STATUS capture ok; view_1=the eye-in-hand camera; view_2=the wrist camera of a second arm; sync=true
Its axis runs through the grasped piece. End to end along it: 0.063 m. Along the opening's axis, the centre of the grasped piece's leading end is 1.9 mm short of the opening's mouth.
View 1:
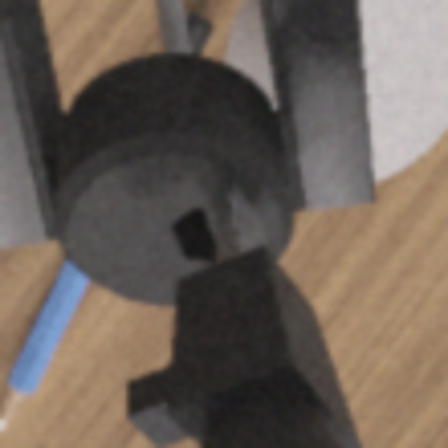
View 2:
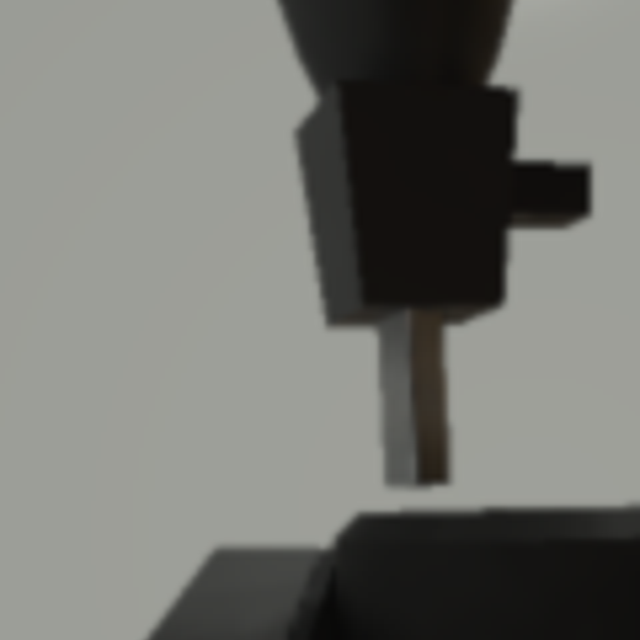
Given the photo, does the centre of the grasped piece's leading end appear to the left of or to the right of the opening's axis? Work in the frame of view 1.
right

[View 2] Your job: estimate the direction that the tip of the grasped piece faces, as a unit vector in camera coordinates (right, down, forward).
[0.05, 1.00, 0.02]

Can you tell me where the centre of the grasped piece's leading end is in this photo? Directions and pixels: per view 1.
(233, 205)

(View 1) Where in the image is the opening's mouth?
(194, 238)

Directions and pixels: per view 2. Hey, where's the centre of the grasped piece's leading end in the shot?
(420, 486)

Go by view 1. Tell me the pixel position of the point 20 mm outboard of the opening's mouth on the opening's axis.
(204, 395)

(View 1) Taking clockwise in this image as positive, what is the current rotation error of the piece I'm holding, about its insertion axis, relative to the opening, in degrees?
-15°

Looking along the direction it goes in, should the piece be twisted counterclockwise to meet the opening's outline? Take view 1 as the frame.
No.

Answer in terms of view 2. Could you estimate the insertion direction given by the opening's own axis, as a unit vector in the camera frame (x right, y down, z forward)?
[0.02, 1.00, 0.03]

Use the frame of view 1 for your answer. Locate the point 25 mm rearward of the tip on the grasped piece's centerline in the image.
(264, 415)

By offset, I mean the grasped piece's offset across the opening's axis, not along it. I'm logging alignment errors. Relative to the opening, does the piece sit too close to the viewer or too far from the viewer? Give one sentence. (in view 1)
It sits too close to the viewer.

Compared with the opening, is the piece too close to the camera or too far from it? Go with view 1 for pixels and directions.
Too close

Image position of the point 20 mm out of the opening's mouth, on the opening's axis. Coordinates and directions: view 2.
(495, 240)

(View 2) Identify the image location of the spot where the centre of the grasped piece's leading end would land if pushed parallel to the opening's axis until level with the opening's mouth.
(421, 513)

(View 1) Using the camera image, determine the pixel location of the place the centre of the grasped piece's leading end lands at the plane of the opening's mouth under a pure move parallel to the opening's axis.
(232, 192)

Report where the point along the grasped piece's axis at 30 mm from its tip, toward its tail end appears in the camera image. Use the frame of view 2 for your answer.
(400, 60)

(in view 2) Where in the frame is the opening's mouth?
(500, 509)

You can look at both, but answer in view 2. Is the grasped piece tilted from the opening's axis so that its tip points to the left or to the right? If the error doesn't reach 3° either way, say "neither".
neither
